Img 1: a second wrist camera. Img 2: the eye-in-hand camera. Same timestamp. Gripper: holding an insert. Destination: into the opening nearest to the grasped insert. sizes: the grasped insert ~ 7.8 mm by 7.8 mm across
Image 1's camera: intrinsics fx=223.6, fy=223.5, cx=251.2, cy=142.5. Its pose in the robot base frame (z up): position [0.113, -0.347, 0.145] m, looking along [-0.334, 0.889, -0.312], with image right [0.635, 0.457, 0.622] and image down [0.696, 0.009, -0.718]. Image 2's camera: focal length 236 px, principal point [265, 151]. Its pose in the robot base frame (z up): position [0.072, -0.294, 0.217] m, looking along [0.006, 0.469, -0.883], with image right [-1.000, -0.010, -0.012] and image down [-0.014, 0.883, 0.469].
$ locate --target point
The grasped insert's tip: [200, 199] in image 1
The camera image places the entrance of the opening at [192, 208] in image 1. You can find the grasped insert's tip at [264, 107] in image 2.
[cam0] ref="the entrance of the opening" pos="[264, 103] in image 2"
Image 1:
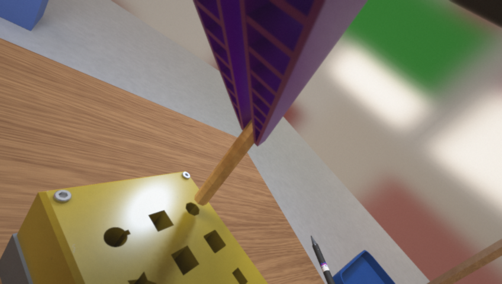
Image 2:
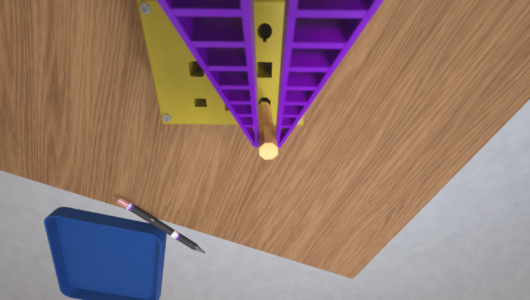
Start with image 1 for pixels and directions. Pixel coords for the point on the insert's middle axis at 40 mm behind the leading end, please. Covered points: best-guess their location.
[239, 148]

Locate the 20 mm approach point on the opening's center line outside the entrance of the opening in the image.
[212, 186]

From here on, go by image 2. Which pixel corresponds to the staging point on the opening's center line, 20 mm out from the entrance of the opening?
[263, 112]

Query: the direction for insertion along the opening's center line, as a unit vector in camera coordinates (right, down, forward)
[0.01, -0.47, 0.88]

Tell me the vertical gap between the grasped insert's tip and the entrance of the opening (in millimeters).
7.9 mm

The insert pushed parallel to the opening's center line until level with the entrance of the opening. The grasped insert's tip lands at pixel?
[264, 104]

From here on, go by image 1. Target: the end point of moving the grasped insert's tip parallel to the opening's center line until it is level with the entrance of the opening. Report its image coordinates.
[193, 208]

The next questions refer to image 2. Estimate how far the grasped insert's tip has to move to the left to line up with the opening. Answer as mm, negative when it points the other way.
0.0

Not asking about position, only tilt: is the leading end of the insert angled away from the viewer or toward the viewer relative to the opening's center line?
away

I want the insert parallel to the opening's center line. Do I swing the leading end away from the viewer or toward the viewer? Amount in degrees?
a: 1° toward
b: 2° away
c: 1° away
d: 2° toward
d
